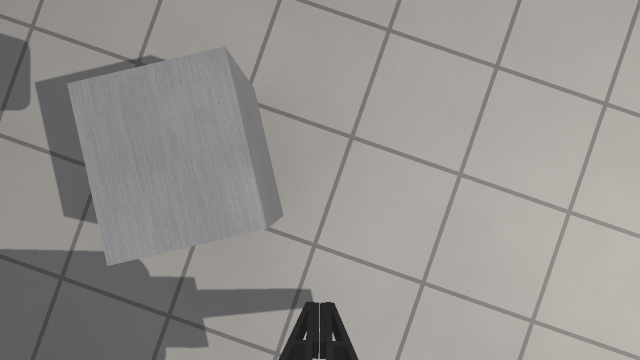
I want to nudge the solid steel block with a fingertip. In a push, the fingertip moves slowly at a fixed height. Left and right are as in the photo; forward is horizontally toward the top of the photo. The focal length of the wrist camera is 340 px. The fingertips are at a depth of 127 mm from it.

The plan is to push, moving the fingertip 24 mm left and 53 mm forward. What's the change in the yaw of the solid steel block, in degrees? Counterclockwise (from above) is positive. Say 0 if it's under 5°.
19
